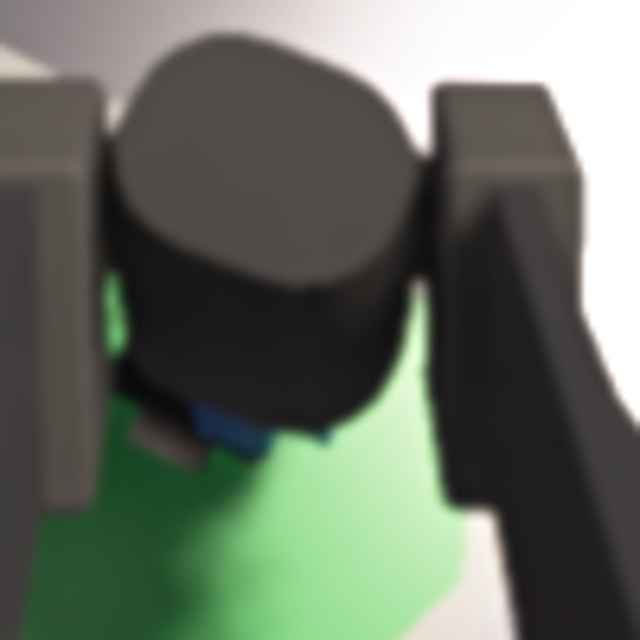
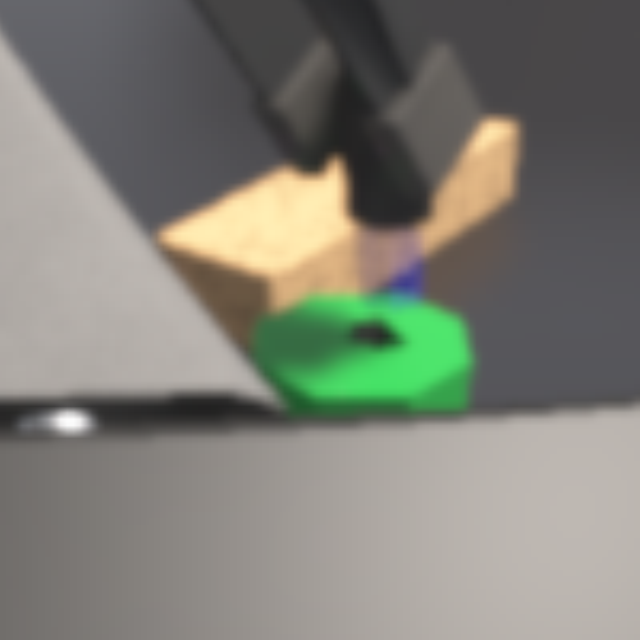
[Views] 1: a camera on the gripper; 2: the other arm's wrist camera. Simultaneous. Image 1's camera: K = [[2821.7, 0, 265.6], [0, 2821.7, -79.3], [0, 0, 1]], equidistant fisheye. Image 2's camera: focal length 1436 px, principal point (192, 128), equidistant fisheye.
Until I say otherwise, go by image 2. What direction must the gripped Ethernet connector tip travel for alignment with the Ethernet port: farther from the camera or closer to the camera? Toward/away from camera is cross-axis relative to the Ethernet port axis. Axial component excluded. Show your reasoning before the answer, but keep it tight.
Image 2: tip at (391, 299), Ethernet port at (378, 333)
Image 1: tip at (266, 373), Ethernet port at (200, 381)
Let g be the gap along the axis, d the offset away from image 2's camera, and s the offset to the right in image 2
s ≈ 2.1 mm
In image 2 it looks 6.3 mm out along the axis: 0.88 g + 0.48 d = 6.3
In image 1 it looks 3.3 mm across the axis (right is positive): -0.95 d + 0.32 s = 3.3
Solving: g = 8.7 mm, d = -2.8 mm
Answer: farther
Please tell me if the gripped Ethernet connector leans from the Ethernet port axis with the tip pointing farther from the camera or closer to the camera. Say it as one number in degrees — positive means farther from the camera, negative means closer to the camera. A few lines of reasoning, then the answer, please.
If it were straight, the gripped Ethernet connector would be seen about 63° from end-on
It's seen about 71° from end-on
Its rear end leans 71 - 63 = 8° farther from the camera, so its tip points closer to the camera
Answer: -8
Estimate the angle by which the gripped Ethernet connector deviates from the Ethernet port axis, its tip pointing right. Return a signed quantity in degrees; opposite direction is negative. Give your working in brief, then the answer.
Tip at (391, 299)
20 mm back along its center line: (387, 191)
If it were straight, that would be at (394, 197)
The difference has a component of 7.6 px left
At about 5.68 px/mm, that's 7.6 / 5.68 = 1.3 mm
Its rear end leans asin(1.3 / 20) = 4° that way, so its tip points right
Answer: 4
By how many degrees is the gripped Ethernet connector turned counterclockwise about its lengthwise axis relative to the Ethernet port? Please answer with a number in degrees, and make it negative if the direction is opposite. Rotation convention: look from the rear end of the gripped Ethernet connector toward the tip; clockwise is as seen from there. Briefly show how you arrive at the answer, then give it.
Across its tip, its midline runs from (369, 303) to (412, 294)
Matched to the Ethernet port, that would run from (369, 303) to (413, 294)
So it's rolled about 2° counterclockwise
Answer: 2
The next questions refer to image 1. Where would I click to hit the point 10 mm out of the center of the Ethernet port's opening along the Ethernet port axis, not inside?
(218, 355)
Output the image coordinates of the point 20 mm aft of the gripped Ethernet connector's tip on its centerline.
(266, 289)
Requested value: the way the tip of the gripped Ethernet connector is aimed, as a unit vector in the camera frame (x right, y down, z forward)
[0.00, 0.40, 0.92]
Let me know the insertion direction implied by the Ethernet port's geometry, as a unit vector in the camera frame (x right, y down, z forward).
[-0.14, 0.33, 0.93]
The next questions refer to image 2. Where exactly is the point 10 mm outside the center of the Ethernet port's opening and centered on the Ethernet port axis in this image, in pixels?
(380, 285)
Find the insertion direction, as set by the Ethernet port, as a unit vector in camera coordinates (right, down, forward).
[0.03, 0.94, 0.35]
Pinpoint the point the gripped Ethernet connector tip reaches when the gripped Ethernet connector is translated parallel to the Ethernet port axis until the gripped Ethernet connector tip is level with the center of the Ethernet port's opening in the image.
(389, 341)
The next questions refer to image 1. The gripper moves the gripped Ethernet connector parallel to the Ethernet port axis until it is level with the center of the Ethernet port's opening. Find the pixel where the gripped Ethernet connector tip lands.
(248, 395)
